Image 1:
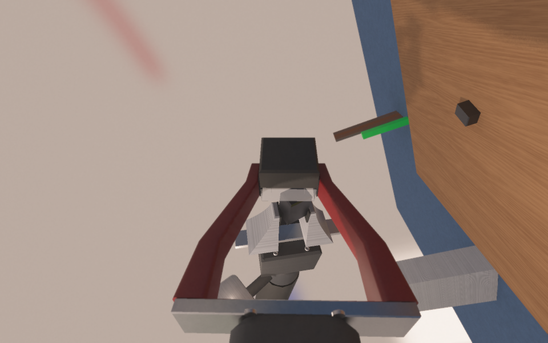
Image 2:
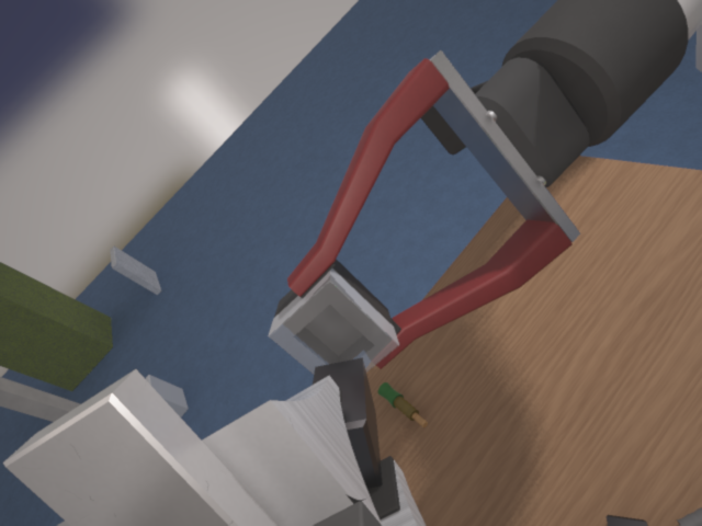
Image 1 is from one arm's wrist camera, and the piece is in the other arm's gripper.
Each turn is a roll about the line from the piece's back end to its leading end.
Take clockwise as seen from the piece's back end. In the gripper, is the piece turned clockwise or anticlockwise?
clockwise

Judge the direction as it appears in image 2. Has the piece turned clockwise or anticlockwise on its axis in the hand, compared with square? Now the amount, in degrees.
clockwise, 21°
